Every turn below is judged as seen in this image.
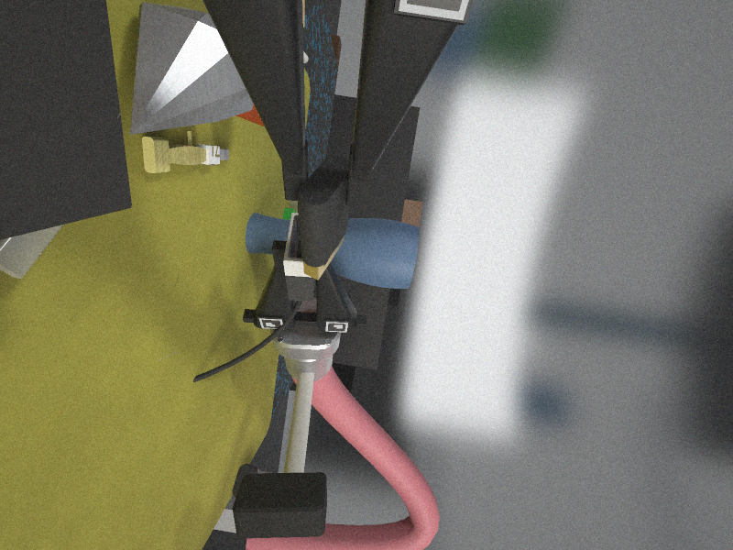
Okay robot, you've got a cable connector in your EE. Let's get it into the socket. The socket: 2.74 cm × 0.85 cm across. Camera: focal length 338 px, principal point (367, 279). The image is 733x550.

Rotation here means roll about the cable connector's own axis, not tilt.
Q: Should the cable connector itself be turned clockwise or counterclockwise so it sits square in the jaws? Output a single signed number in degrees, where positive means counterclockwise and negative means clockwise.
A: +25

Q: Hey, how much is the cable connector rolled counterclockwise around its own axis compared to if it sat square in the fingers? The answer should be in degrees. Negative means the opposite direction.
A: -25
